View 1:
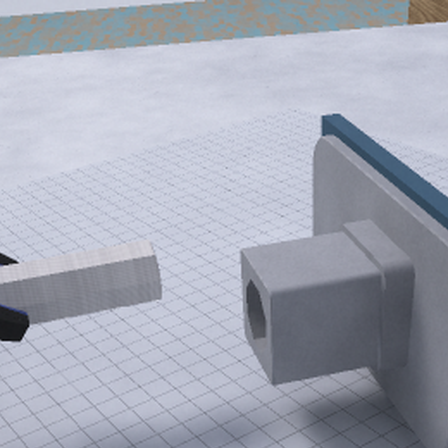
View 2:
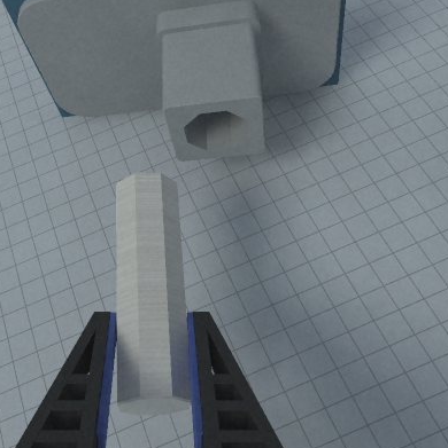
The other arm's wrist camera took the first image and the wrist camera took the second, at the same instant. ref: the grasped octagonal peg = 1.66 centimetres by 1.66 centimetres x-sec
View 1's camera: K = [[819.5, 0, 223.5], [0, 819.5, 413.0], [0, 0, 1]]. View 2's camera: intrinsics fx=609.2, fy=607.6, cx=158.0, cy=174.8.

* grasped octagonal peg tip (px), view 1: (154, 270)
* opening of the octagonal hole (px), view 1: (256, 316)
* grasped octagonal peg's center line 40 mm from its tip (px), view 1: (10, 297)
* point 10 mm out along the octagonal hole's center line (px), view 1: (220, 323)
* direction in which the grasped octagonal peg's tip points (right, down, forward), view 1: [0.96, -0.22, 0.20]
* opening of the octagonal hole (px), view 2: (216, 131)
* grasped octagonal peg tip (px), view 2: (146, 188)
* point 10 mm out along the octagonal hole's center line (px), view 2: (218, 158)
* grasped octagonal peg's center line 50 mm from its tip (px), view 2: (152, 370)
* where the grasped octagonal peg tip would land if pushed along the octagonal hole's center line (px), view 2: (147, 121)
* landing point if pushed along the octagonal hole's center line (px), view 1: (235, 256)
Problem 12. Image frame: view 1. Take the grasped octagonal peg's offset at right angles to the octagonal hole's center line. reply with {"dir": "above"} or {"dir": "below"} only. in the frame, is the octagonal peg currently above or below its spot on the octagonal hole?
{"dir": "above"}
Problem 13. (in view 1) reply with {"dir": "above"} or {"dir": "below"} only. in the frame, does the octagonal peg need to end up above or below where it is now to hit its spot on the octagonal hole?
{"dir": "below"}
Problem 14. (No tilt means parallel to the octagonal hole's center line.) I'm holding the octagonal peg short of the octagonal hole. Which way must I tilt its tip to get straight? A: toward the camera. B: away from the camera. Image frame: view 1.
A
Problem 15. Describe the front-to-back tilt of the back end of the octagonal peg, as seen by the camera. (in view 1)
Leaning toward the camera
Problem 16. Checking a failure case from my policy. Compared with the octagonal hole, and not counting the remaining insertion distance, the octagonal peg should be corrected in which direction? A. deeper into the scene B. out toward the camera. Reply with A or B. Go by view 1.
B
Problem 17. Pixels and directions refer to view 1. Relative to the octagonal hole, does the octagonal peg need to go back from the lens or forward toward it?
Forward toward the lens, 13.1 mm.
